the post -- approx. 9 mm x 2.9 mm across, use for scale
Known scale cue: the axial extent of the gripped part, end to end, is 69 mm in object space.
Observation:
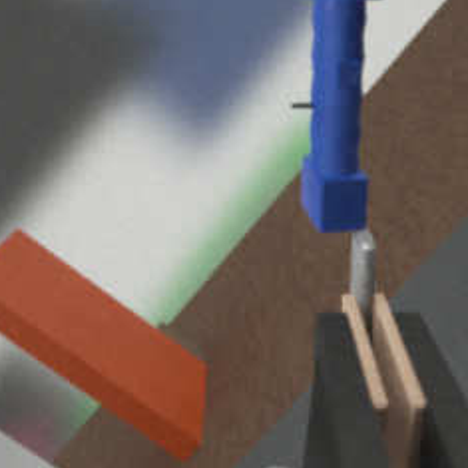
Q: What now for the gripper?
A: Swing the gripped part's rear end 2° away from the viewer, pivoting on its leading end. Turn it 8° clockwise, as seen from its rear end. Move the gripped part 6 mm to the right and 7 mm toward the viewer. Then push it straight on.

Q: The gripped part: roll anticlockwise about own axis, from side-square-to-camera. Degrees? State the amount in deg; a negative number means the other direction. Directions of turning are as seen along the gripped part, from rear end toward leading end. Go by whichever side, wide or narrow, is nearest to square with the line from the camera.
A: 16

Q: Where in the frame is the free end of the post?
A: [364, 235]

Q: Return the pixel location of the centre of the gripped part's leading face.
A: [331, 216]

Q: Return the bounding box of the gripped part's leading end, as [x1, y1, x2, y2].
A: [300, 200, 366, 234]

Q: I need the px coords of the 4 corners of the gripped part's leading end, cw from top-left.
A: [300, 203], [342, 200], [366, 231], [319, 234]

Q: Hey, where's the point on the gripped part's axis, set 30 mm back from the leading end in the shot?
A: [337, 48]

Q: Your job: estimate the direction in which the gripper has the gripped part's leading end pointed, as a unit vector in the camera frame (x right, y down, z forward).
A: [0.01, 0.95, 0.30]

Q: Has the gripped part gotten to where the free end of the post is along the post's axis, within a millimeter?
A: yes

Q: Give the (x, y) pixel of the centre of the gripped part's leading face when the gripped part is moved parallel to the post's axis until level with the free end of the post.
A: [331, 219]
